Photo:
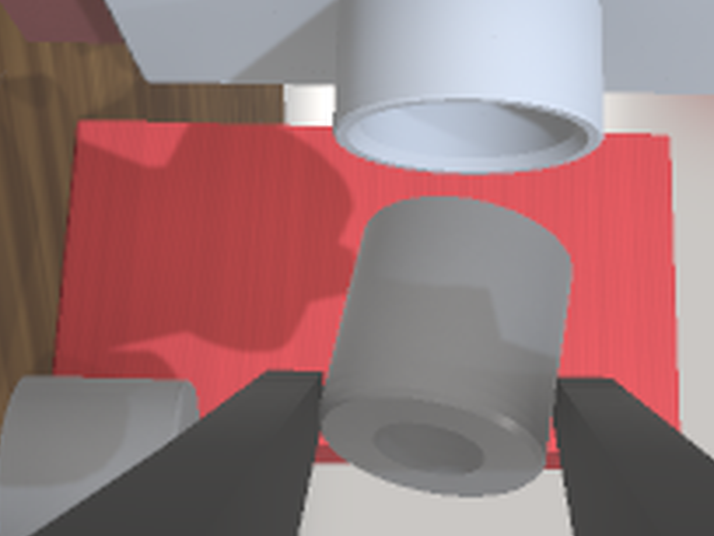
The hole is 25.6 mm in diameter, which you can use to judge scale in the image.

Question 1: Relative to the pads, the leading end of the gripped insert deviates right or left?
Right
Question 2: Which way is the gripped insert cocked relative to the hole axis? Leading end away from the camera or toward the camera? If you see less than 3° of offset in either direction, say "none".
Away
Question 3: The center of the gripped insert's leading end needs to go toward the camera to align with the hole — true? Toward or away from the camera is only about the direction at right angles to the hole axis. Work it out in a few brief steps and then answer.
Leading end at (466, 256), hole at (467, 139)
Gap along the axis ≈ 12.7 mm
Pushed straight in, it lands at (467, 153)
Its miss has a component of 13.3 px away from the camera
Scale that way ≈ 2.35 px/mm
Offset = 13.3 / 2.35 = 5.7 mm
Final answer: Yes
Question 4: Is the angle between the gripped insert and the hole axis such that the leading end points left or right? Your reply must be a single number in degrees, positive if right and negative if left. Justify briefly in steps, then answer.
Leading end at (466, 256)
20 mm back along its center line: (435, 412)
If it were straight, that would be at (464, 431)
The difference has a component of 28.6 px left
At about 8.95 px/mm, that's 28.6 / 8.95 = 3.2 mm
Its back end leans asin(3.2 / 20) = 9° that way, so its leading end points right
Final answer: +9
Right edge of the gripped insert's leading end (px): (572, 273)
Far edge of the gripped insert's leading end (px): (460, 308)
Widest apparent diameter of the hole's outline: 217 px
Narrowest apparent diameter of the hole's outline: 62 px
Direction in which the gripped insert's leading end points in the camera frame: [0.19, -0.76, 0.62]
